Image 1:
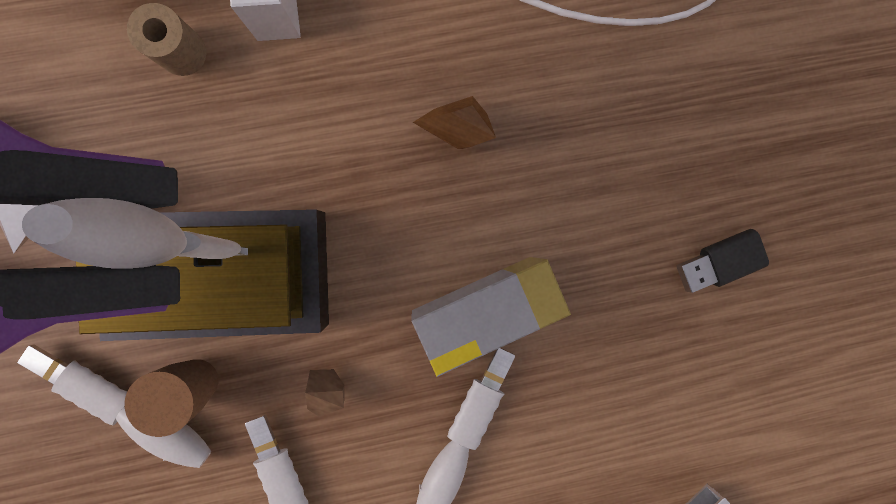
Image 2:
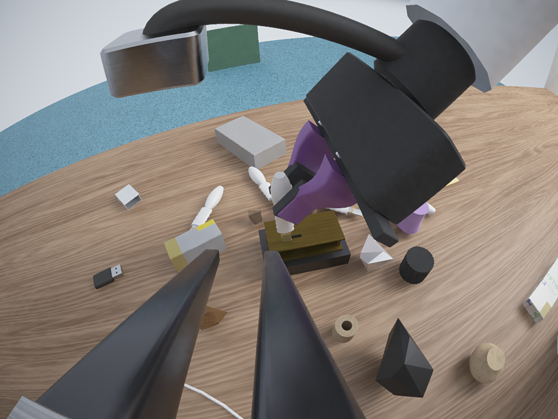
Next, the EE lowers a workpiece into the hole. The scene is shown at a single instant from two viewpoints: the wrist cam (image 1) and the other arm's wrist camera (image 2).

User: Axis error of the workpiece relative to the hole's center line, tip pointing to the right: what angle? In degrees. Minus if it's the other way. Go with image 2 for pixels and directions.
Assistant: +1.9

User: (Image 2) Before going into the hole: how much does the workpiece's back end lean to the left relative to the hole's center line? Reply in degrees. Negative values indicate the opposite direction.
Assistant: +1.9

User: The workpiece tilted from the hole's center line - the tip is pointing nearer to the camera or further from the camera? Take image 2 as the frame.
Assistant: further

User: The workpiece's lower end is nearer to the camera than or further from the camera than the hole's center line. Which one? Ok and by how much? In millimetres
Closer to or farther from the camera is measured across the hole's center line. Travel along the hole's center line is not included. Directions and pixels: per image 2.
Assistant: 4.4 mm nearer

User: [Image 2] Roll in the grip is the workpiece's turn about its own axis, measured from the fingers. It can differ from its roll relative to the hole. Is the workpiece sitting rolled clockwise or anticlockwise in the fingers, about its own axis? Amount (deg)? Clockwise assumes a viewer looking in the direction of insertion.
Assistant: 0.1° clockwise

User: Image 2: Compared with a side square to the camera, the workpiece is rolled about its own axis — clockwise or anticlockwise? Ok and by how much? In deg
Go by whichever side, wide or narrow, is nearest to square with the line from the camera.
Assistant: Hard to tell from this view: probably between 21.0° clockwise and 11.0° anticlockwise. A closer look or another angle would help.

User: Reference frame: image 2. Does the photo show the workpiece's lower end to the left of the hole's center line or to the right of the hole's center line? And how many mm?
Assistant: 8.1 mm left

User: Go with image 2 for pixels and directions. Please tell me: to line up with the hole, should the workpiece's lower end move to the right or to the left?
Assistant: right
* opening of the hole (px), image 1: (207, 261)
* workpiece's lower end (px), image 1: (235, 251)
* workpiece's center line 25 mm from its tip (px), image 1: (200, 246)
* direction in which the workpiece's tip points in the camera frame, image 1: [-0.12, 0.05, 0.99]
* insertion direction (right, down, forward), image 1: [-0.07, -0.03, 1.00]
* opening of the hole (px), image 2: (296, 236)
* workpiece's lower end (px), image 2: (286, 240)
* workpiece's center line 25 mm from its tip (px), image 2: (284, 222)
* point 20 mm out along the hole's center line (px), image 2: (296, 220)
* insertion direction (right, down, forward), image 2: [0.04, 0.68, 0.73]
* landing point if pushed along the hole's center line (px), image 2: (286, 240)
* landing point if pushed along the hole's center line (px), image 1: (236, 251)

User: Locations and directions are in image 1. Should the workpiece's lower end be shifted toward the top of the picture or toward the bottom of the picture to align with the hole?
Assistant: down

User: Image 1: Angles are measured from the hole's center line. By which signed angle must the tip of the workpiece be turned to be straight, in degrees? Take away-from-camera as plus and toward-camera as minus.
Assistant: -3.1°
